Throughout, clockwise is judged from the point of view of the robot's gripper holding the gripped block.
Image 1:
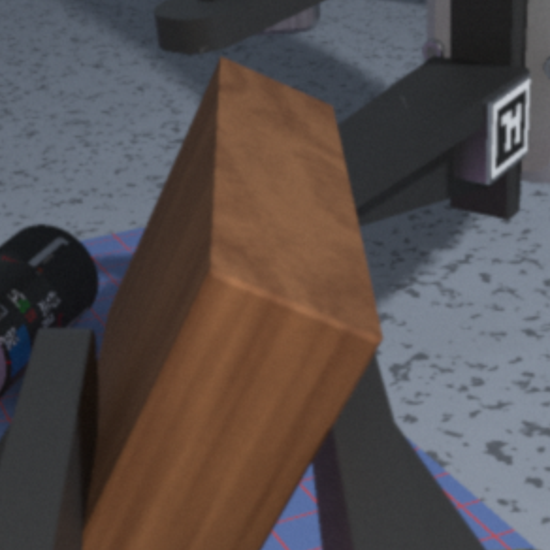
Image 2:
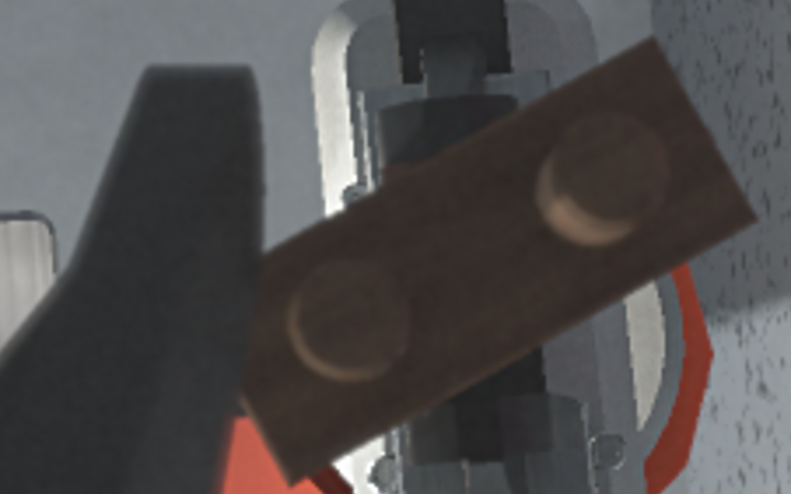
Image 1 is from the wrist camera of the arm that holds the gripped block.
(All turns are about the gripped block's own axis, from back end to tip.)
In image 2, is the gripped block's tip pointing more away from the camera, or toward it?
Toward
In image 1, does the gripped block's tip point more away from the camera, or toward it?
Away
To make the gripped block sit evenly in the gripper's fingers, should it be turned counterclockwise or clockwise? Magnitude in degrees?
23° counterclockwise
